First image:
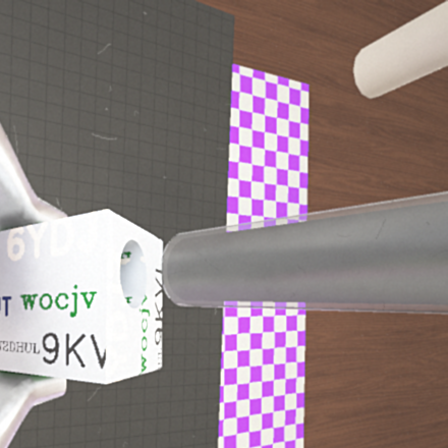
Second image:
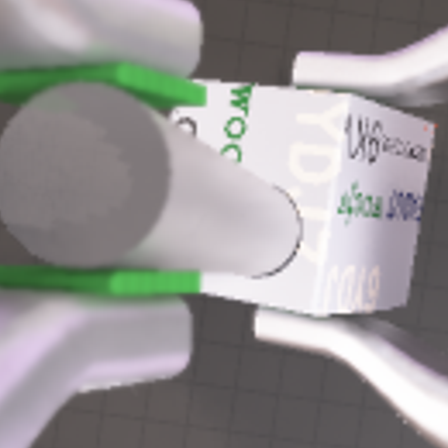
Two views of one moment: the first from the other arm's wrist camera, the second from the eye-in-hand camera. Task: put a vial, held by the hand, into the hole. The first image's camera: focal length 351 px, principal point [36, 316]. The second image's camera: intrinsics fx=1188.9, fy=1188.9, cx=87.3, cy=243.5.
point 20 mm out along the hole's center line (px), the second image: [202, 226]
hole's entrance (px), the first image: [134, 274]
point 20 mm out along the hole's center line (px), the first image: [228, 267]
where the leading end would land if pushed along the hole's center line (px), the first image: [125, 274]
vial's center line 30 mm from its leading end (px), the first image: [378, 257]
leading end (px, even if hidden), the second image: [253, 229]
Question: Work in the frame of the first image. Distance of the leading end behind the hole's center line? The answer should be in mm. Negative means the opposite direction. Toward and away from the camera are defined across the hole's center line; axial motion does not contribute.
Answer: -5
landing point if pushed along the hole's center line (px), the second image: [282, 231]
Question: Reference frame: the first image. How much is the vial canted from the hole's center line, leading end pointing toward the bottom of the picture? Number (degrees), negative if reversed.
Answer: -1
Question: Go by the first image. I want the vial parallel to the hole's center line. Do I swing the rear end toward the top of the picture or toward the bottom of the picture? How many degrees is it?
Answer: up, 1°
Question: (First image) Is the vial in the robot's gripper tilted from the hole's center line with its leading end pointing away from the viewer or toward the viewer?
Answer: away
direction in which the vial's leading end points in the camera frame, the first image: [-0.58, -0.05, 0.82]
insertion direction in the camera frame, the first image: [-0.79, 0.00, 0.62]
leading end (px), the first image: [180, 270]
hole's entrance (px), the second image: [256, 230]
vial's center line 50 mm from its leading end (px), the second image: [194, 210]
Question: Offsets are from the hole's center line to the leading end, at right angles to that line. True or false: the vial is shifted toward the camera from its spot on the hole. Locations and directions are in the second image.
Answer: True
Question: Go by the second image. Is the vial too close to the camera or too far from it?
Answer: Too close
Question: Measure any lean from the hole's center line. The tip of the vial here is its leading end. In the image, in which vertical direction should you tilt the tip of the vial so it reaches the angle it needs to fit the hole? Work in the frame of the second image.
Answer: Up
